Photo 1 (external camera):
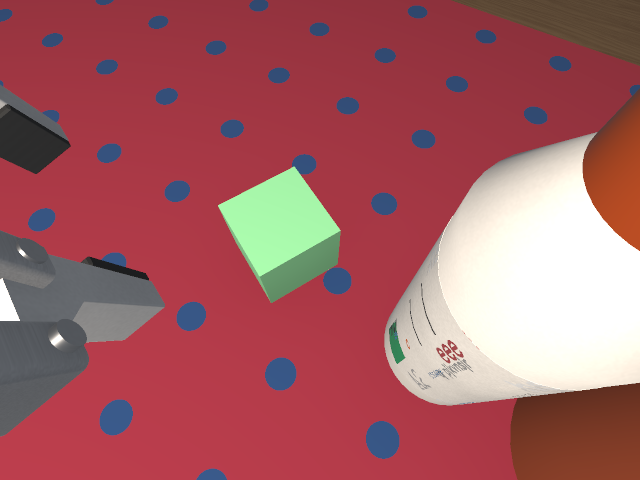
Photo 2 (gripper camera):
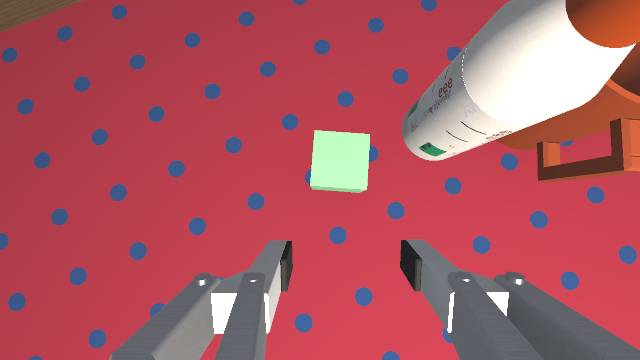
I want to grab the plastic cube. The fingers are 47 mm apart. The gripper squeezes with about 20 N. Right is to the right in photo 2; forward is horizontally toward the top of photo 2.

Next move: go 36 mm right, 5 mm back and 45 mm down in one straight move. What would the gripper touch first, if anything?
Nothing
